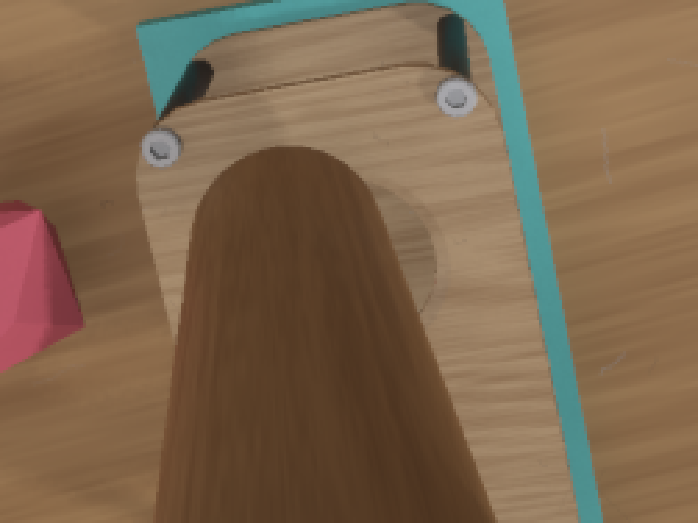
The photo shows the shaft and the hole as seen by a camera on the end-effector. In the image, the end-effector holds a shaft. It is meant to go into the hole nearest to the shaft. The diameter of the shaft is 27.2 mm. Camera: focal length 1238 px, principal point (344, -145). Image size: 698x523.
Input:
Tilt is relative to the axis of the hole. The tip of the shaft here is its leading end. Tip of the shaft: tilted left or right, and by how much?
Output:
Left by 7°
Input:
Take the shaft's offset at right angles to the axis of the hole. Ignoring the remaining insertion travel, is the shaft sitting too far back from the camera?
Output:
No.
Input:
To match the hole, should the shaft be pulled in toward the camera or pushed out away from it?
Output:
Pushed out
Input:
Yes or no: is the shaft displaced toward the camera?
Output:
Yes
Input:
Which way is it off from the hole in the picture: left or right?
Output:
Left
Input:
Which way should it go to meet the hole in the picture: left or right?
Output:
Right
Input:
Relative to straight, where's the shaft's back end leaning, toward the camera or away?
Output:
It's leaning toward the camera.
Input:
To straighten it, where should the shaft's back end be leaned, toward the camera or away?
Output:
It should be leaned away from the camera.
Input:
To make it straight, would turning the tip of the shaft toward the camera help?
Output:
Yes
